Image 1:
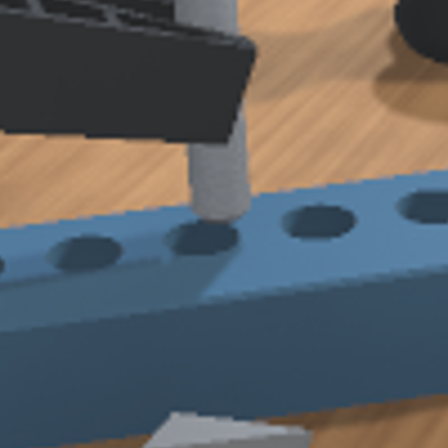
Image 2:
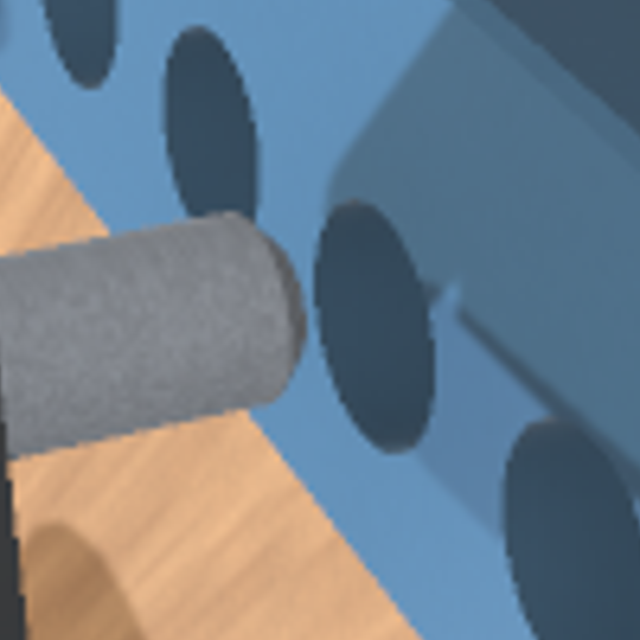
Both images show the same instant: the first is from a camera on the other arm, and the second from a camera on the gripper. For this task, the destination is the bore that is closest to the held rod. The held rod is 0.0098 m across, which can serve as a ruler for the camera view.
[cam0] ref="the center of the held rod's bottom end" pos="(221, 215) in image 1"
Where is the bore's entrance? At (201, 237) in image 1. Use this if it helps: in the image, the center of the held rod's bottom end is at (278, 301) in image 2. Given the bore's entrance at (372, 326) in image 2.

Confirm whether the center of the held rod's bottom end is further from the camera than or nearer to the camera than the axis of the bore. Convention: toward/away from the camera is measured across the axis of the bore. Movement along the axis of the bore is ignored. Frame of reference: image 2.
Further
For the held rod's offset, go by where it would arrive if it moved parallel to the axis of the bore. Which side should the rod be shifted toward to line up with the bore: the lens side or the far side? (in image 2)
the lens side
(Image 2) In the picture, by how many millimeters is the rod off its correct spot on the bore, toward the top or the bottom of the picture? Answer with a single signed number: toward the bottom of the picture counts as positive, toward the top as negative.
-2.1 mm
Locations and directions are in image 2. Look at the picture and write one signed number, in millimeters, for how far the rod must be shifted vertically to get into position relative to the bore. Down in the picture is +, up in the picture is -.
+2.1 mm
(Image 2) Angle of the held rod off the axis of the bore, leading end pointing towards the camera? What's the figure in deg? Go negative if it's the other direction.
1.4
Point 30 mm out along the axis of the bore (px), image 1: (187, 68)
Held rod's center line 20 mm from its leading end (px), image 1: (213, 102)
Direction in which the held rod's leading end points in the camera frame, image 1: [0.10, 0.94, 0.33]
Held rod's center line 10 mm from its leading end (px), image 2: (95, 338)
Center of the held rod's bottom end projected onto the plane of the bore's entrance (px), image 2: (338, 290)
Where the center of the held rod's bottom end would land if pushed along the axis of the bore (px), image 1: (223, 234)
